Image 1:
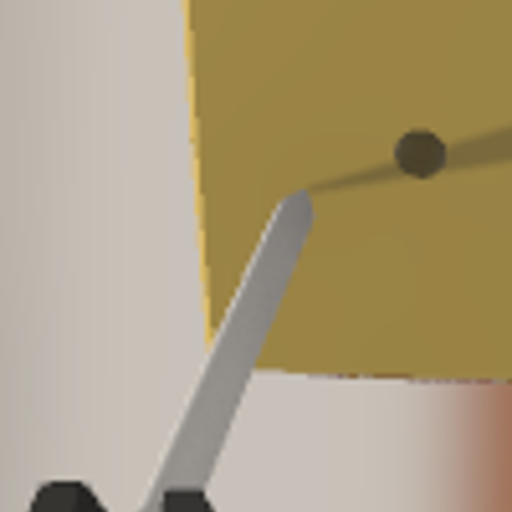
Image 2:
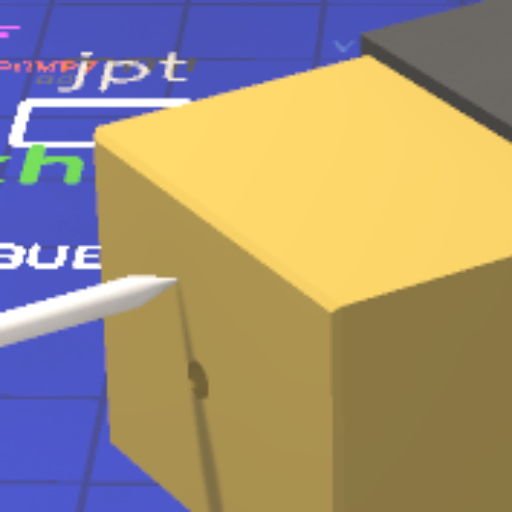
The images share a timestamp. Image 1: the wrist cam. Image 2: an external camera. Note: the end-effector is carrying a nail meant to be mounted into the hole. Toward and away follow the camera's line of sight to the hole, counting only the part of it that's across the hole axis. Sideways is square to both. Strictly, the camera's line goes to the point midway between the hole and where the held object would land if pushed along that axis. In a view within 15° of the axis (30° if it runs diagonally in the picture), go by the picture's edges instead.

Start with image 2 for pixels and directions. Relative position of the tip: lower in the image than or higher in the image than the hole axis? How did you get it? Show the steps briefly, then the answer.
Tip at (176, 279), hole at (198, 380)
Gap along the axis ≈ 0.2 mm
Pushed straight in, it lands at (177, 279)
Its miss has a component of 102.2 px up in the image
Scale that way ≈ 8.92 px/mm
Offset = 102.2 / 8.92 = 11.5 mm
Answer: Higher
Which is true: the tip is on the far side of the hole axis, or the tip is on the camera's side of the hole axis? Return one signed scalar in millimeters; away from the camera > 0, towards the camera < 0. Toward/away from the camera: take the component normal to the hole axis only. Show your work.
Image 2: tip at (176, 279), hole at (198, 380)
Image 1: tip at (304, 191), hole at (420, 154)
Let g be the gap along the axis, d the offset away from image 2's camera, and s the offset downward in image 2
s ≈ -11.5 mm
In image 2 it looks -0.8 mm out along the axis: 0.91 g + 0.42 d + 0.01 s = -0.8
In image 1 it looks -9.4 mm across the axis (right is positive): 0.72 d + 0.69 s = -9.4
Solving: g = 0.2 mm, d = -2.0 mm
Answer: -2.0
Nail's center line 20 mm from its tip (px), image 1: (264, 284)
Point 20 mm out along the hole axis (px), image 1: (394, 244)
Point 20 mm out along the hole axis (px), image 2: (42, 426)
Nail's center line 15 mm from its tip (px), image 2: (58, 313)
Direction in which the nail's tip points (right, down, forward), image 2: [0.87, -0.31, 0.38]
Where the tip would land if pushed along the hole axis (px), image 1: (304, 191)
